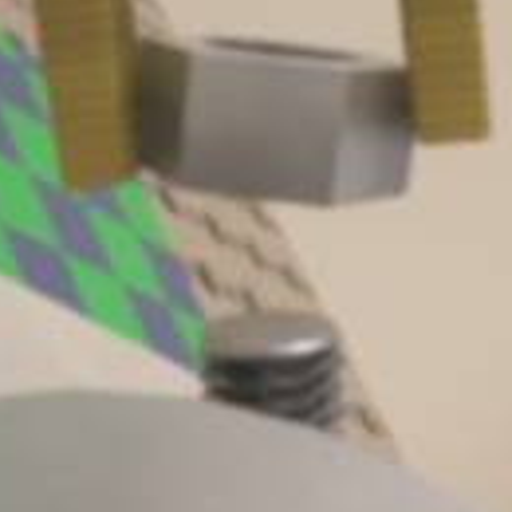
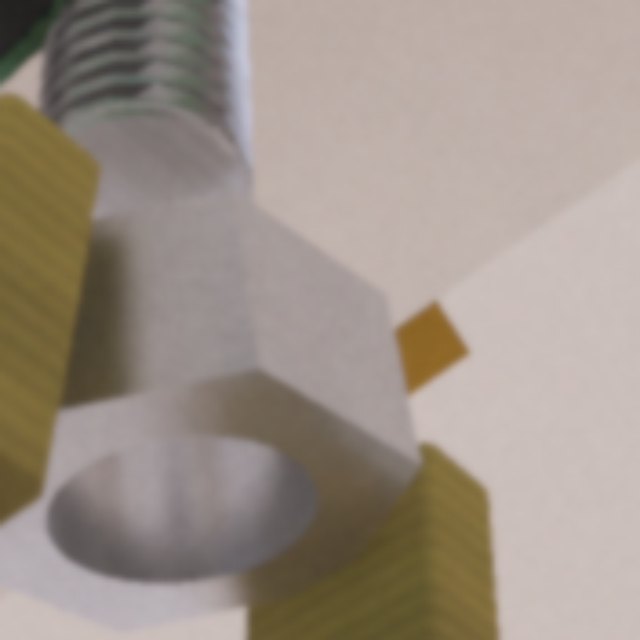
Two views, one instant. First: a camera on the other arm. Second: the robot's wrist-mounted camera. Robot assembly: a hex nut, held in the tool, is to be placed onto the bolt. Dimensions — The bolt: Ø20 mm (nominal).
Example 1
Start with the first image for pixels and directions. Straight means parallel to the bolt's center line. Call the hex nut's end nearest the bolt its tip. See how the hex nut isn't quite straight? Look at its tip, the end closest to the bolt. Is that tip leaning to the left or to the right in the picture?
Left
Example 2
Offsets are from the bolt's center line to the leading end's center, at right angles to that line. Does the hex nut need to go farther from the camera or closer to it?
Closer to the camera, by 3 mm.
